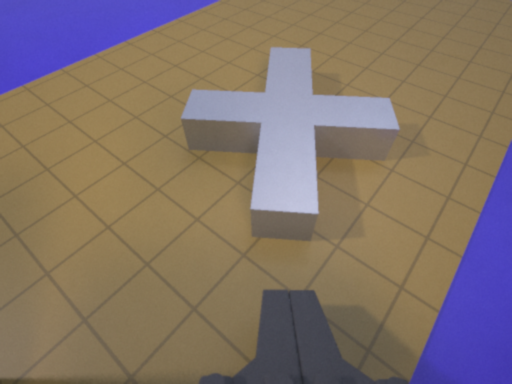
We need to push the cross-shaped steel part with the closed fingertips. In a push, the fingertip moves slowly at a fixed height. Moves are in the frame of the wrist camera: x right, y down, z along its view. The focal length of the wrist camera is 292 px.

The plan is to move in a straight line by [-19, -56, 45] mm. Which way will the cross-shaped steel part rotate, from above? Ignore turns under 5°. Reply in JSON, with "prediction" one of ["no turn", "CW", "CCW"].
{"prediction": "CW"}

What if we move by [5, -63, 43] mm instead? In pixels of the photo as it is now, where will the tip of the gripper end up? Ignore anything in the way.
[288, 154]
